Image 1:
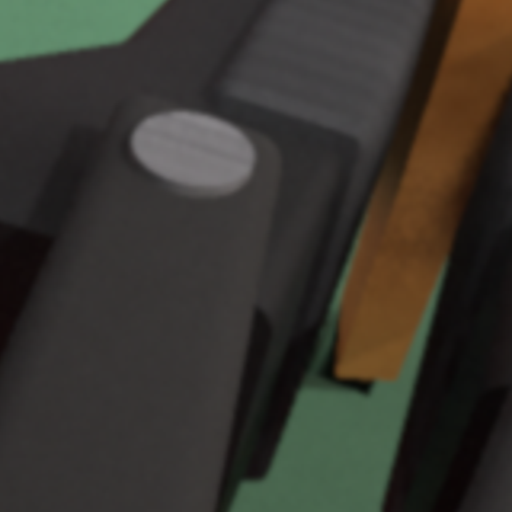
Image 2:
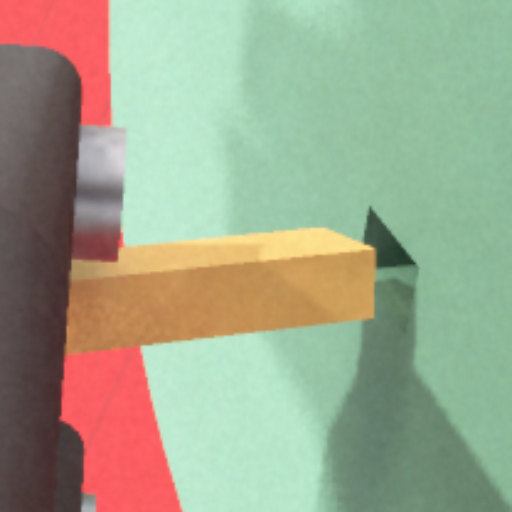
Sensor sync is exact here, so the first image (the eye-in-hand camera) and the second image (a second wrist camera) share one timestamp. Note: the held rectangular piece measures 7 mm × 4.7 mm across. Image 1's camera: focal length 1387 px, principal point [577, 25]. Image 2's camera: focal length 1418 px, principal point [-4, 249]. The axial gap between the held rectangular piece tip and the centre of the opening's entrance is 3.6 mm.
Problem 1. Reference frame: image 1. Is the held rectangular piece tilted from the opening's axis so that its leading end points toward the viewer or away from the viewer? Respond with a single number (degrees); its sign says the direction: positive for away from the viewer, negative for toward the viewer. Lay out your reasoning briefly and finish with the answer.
If it were straight, the held rectangular piece would be seen about 33° from end-on
It's seen about 28° from end-on
Its back end leans 33 - 28 = 5° toward the viewer, so its leading end points away from the viewer
So: 5

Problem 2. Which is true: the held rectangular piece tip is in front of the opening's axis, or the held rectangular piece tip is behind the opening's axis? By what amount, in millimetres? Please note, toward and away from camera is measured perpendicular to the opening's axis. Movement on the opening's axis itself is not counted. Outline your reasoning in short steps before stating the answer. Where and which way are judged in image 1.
Image 1: leading end at [368, 337], opening at [355, 344]
Image 2: leading end at [347, 271], opening at [386, 269]
Let g be the gap along the axis, d the offset away from image 1's camera, and s the offset to the right in image 1
s ≈ 0.9 mm
In image 1 it looks 0.7 mm out along the axis: 0.54 g + 0.84 d - 0.01 s = 0.7
In image 2 it looks 2.6 mm out along the axis: 0.91 g + 0.38 d - 0.19 s = 2.6
Solving: g = 3.7 mm, d = -1.5 mm
So: in front, 1.5 mm

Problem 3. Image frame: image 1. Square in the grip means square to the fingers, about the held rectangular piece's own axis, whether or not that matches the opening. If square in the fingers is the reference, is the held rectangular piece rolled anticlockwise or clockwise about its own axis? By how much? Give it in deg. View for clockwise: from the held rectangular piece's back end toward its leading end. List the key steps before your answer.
Across its leading end, its midline runs from [338, 335] to [397, 340]
Square in the fingers, that would run from [340, 328] to [396, 346]
So it's rolled about 14° anticlockwise
So: anticlockwise, 14 degrees

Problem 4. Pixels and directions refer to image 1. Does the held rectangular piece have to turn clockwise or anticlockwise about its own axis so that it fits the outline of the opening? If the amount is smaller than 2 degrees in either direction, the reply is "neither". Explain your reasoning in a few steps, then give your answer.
Across its leading end, its midline runs from [338, 335] to [397, 340]
Matched to the opening, that would run from [341, 326] to [395, 349]
So it's rolled about 20° anticlockwise
So: clockwise

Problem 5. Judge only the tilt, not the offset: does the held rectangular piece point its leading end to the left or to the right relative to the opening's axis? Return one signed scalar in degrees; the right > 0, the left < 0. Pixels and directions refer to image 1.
-2

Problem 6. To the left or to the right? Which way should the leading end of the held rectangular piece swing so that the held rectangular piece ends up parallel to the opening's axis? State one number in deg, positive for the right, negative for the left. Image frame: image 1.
2

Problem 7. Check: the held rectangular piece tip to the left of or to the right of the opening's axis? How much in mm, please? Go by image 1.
right, 0.9 mm

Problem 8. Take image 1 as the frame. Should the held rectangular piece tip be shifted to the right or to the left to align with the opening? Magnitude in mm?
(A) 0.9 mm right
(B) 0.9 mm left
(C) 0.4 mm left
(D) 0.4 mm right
B
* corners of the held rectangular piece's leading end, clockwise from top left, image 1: [341, 295], [398, 300], [395, 381], [336, 376]
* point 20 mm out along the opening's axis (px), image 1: [393, 195]
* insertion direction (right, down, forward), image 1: [-0.25, 0.69, 0.68]
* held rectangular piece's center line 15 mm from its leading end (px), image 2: [137, 294]
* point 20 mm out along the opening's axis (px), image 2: [105, 300]
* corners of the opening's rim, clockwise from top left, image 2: [369, 205], [419, 267], [404, 335], [357, 270]
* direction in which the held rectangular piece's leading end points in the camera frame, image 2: [0.96, -0.09, 0.26]
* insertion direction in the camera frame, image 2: [0.98, -0.10, 0.17]
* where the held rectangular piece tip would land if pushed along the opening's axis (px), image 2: [397, 266]
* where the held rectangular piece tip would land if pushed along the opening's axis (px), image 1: [361, 361]
